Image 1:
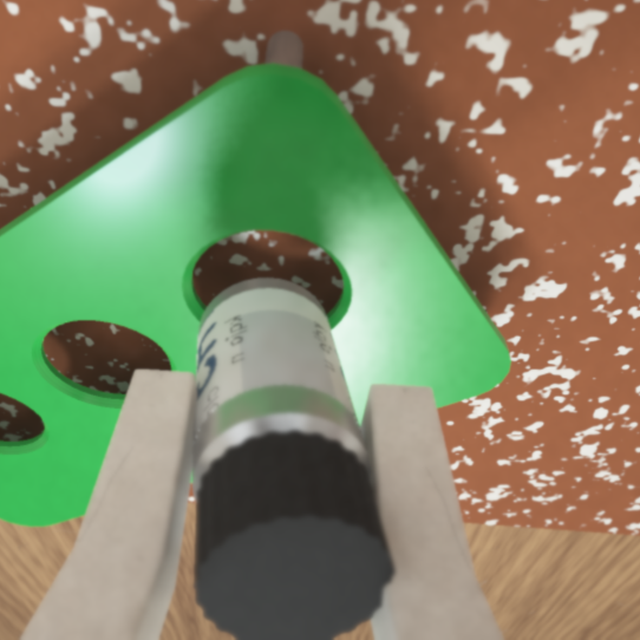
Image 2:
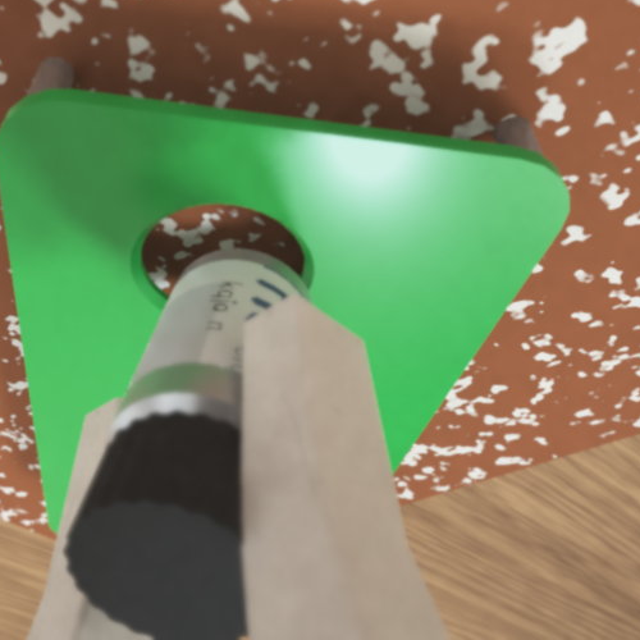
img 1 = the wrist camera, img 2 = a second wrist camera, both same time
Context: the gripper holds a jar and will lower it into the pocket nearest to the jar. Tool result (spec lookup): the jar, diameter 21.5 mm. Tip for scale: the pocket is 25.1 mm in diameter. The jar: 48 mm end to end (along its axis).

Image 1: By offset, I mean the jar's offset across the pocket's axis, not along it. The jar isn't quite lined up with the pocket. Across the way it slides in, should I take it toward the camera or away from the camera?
toward
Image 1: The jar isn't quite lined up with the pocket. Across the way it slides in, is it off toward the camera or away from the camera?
away
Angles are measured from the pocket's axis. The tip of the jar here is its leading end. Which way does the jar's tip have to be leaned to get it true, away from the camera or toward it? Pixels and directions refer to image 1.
Toward
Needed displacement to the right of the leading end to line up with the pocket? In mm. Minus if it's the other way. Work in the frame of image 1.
0
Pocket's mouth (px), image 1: (266,294)
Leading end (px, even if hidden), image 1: (262,329)
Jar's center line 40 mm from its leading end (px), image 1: (287,520)
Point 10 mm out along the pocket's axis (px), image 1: (262,341)
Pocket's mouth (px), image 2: (221,272)
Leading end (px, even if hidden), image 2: (243,304)
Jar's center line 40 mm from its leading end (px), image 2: (186,509)
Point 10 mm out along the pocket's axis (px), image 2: (217,323)
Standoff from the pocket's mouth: 3 mm
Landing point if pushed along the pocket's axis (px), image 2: (244,290)
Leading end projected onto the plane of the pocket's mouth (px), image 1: (264,316)
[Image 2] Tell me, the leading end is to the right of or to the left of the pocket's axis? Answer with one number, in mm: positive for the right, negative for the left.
4
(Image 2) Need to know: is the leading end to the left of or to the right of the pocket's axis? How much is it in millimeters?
Right, 4 mm
